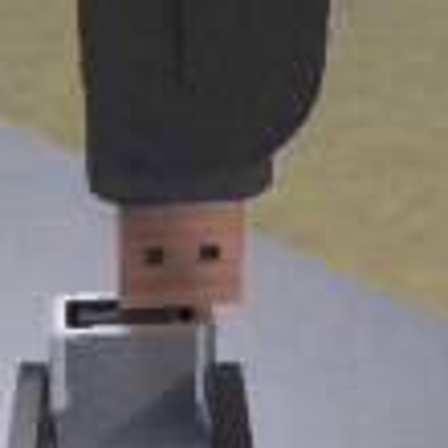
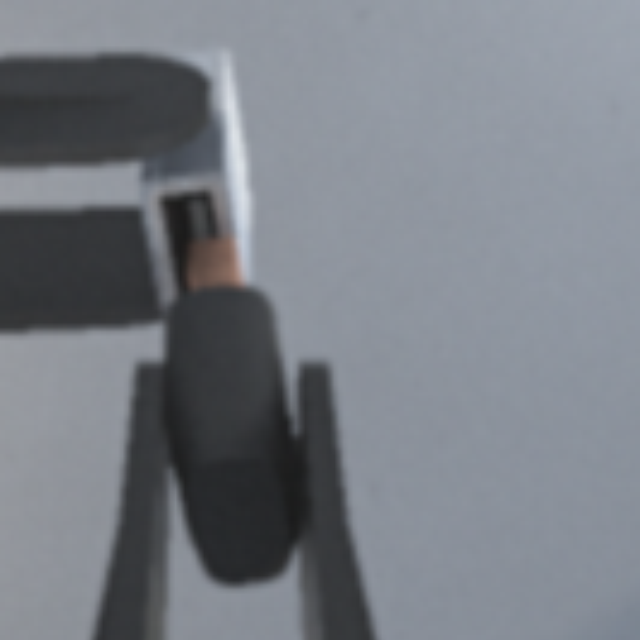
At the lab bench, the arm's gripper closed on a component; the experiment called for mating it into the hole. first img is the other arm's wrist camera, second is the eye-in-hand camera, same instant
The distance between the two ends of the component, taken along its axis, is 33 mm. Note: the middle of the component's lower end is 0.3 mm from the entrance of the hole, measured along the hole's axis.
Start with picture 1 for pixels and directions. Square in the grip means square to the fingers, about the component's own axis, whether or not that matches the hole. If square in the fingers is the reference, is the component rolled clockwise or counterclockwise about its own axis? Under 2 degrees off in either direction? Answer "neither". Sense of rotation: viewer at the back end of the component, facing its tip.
counterclockwise
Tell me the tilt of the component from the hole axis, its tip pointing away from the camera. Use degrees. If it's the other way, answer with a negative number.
-2.4
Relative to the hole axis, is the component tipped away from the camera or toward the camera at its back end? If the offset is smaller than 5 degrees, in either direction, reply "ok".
ok
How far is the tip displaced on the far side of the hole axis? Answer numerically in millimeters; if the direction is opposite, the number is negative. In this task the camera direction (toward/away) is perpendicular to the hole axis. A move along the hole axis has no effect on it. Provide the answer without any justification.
2.4
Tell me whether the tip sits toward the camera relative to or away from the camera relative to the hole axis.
away
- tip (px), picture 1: [178, 296]
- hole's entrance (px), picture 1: [130, 311]
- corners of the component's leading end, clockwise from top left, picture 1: [115, 289], [234, 282], [242, 304], [119, 311]
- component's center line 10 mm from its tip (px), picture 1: [178, 202]
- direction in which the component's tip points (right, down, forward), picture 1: [0.01, 0.93, 0.36]
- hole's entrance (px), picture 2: [194, 248]
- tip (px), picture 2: [222, 291]
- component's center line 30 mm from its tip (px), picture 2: [237, 495]
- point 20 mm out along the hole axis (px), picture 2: [190, 373]
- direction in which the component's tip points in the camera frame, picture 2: [-0.02, -0.44, 0.90]
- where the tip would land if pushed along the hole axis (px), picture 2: [222, 289]
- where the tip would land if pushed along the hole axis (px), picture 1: [178, 299]
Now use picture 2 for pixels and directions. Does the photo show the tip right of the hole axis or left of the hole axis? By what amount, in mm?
right, 2.7 mm
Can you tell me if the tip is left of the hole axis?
no
